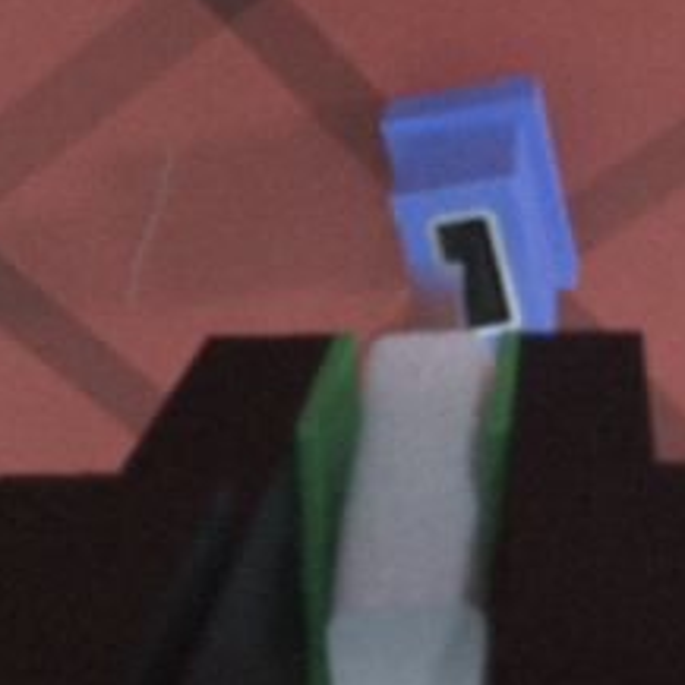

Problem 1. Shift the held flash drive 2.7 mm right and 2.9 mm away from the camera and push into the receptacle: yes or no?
No. That move goes the wrong way. Swing the held flash drive's tail end 3° left and 2° toward the camera, pivoting on its tip. Roll it 11° counterclockwise, as seen from its tail end. Move the held flash drive 2.7 mm right and 2.9 mm toward the camera. Then slide it straight in.
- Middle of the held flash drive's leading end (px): (440, 314)
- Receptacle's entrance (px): (474, 274)
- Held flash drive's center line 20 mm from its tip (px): (428, 468)
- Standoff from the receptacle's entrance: 3.0 mm
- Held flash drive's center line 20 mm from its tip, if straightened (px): (418, 460)
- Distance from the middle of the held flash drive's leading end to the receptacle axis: 3.9 mm
